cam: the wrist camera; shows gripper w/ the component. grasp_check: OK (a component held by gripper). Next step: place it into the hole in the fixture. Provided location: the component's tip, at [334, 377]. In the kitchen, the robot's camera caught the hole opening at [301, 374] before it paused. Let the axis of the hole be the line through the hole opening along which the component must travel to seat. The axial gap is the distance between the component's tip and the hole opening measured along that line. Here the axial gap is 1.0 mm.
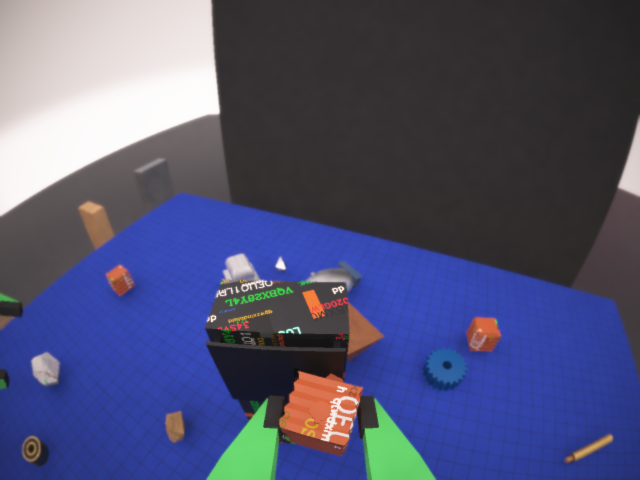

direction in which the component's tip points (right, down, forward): [0.29, -0.62, 0.73]
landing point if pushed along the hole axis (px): [334, 375]
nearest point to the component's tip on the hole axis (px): [301, 376]
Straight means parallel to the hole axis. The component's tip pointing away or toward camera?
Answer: toward
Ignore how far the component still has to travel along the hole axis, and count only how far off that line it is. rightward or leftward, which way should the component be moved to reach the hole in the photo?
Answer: leftward
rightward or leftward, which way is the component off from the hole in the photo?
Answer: rightward
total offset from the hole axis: 15.6 mm
